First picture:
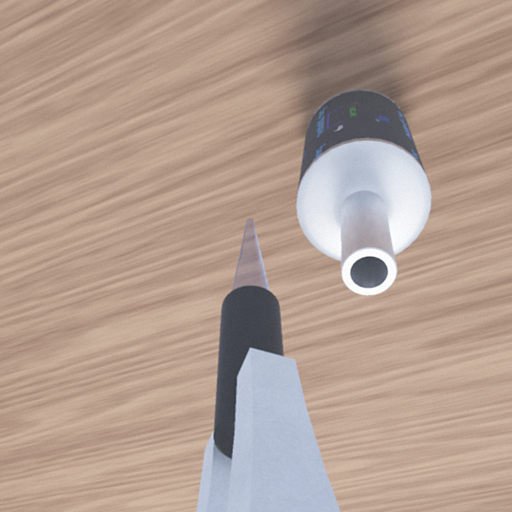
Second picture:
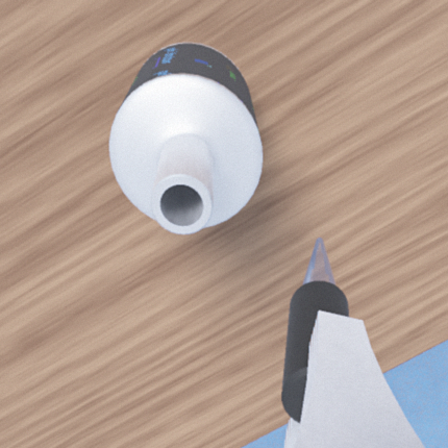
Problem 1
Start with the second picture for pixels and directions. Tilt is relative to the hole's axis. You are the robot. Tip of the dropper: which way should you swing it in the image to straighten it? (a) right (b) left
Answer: b
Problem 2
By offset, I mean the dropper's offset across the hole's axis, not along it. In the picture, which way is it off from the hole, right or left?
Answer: right
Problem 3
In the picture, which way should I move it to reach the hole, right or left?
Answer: left
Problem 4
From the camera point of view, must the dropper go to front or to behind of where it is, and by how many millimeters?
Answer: To front, 14 mm
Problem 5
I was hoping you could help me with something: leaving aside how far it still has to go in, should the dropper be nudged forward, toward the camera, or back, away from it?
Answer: forward
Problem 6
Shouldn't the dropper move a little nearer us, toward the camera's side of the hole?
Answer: Yes
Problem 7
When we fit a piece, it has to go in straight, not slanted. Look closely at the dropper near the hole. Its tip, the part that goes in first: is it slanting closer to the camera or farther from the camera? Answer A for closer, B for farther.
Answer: B
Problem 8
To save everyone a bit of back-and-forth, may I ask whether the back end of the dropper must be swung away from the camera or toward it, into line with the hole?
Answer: Away
